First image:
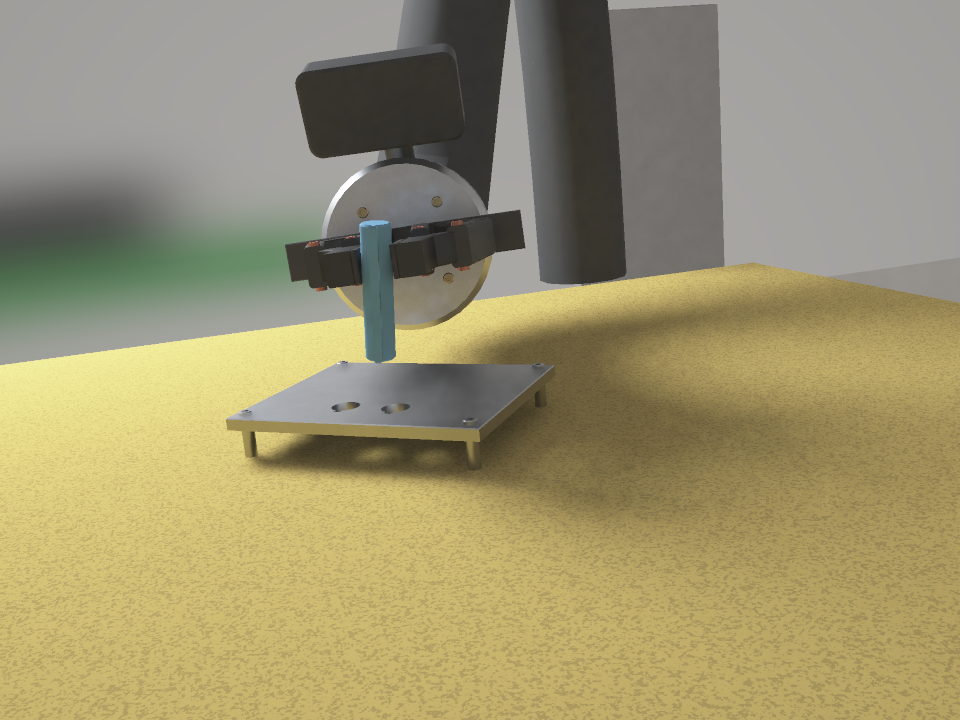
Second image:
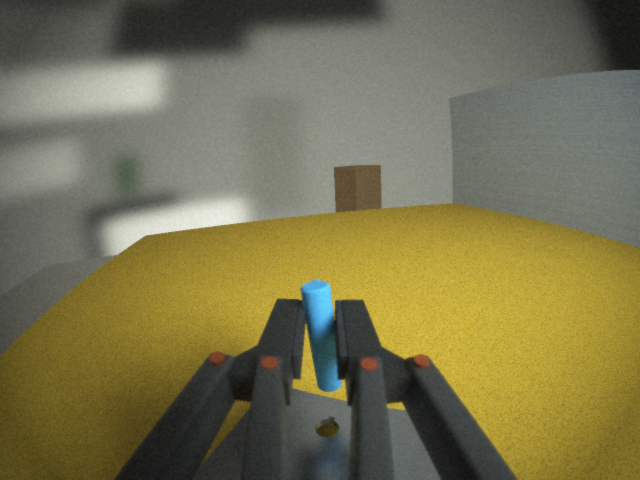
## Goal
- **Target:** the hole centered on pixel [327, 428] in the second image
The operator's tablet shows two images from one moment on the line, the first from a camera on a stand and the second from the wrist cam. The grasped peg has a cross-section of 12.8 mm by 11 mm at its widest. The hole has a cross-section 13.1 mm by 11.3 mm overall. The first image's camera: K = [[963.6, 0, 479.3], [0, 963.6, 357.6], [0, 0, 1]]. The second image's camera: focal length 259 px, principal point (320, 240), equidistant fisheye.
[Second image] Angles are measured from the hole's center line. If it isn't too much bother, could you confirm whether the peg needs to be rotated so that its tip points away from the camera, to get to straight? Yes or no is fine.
Yes

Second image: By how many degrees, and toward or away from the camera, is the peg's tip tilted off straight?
4.3 degrees, toward the camera.

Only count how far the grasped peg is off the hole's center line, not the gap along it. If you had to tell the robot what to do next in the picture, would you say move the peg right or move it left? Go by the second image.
I'd say move it left.

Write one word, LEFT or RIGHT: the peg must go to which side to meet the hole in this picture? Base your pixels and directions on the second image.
LEFT

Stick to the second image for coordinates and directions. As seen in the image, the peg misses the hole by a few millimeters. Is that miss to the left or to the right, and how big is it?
To the right, 2 mm

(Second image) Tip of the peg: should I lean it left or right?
Left.

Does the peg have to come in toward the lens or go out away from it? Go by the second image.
in

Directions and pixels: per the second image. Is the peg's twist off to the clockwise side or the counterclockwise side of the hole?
counterclockwise
